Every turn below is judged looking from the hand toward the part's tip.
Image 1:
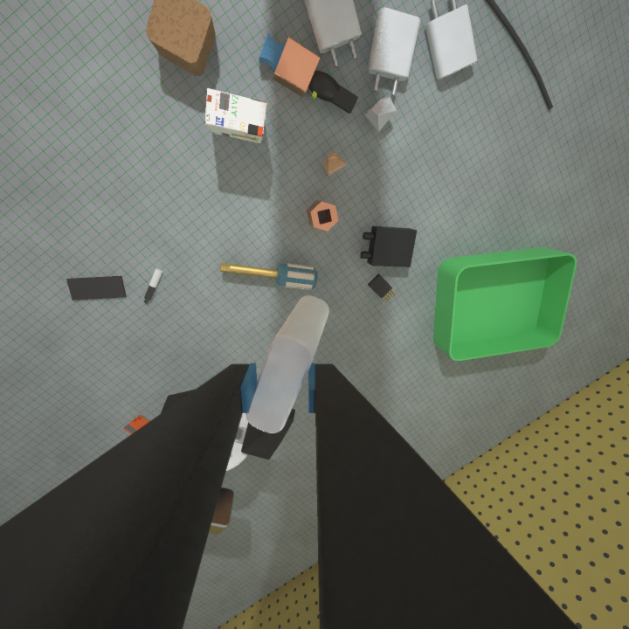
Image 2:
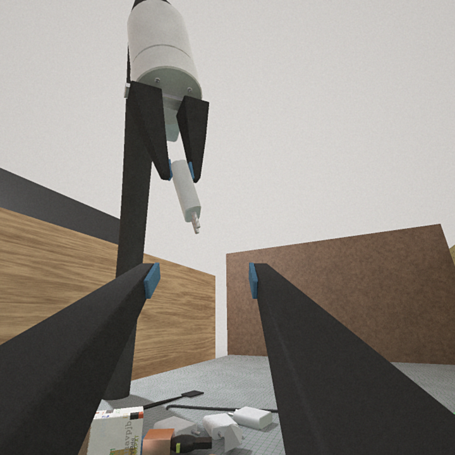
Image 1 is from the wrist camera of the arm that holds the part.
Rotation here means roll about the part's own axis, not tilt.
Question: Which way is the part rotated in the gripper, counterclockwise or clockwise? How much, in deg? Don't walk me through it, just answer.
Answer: Clockwise, 21°
